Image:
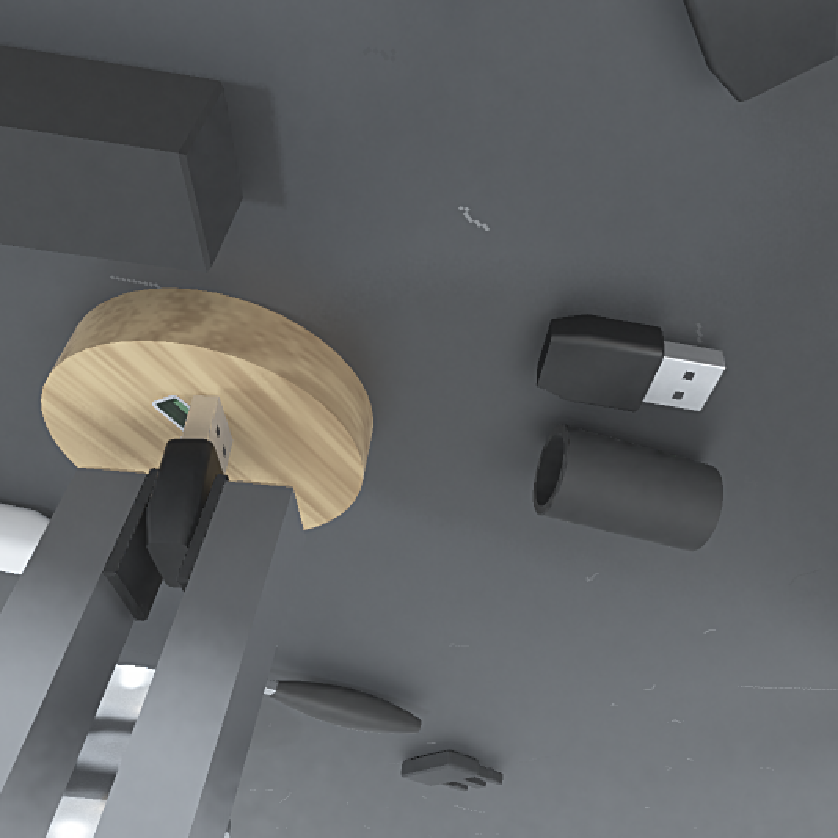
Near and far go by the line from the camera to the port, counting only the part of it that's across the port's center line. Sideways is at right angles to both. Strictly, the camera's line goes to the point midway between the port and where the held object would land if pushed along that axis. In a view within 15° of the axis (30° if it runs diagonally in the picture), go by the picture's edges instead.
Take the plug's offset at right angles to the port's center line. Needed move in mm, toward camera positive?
-4.5 mm
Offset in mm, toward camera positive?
4.5 mm
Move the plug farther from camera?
Yes
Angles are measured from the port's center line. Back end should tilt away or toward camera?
away
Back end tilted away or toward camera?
toward
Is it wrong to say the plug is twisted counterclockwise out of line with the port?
Yes
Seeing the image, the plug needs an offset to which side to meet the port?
The left
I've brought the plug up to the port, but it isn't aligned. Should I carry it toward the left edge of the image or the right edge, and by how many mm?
The left edge, 3.5 mm
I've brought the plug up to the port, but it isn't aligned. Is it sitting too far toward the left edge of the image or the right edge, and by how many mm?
The right edge, 3.5 mm
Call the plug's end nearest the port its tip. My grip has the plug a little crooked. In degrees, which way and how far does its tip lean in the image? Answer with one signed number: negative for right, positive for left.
4°
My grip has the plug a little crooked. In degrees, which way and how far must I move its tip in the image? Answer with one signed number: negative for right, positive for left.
-4°
